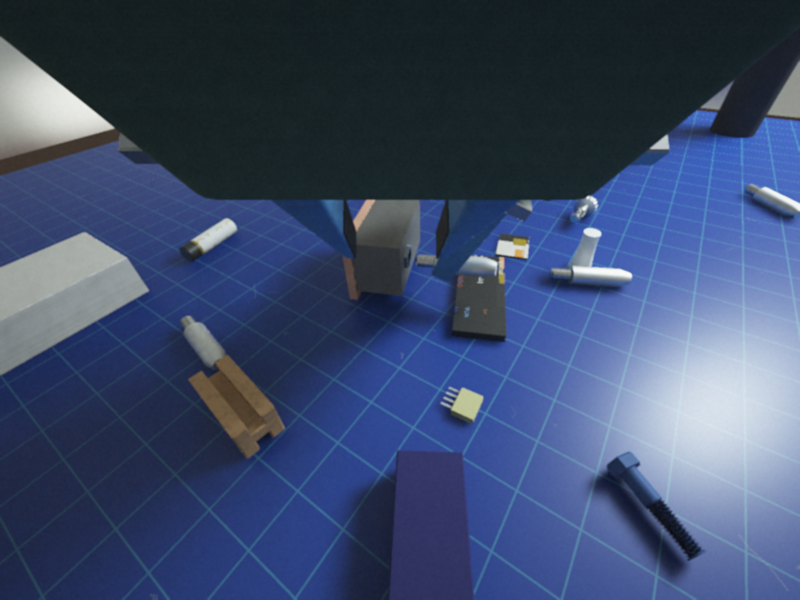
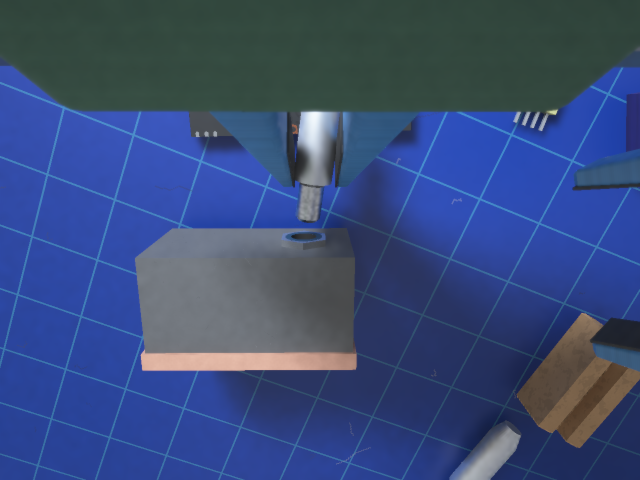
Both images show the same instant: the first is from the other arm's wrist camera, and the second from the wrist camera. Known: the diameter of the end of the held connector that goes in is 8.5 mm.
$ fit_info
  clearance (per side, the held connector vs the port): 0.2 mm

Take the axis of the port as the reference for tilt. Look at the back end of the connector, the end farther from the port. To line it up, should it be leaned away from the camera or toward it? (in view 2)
Away
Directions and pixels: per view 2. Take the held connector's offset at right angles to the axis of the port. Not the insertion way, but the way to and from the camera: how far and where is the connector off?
2 mm too far from the camera
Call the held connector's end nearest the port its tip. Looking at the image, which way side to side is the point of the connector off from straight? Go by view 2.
Left
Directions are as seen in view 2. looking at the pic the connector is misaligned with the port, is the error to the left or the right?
to the right
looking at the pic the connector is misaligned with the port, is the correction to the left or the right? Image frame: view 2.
to the left
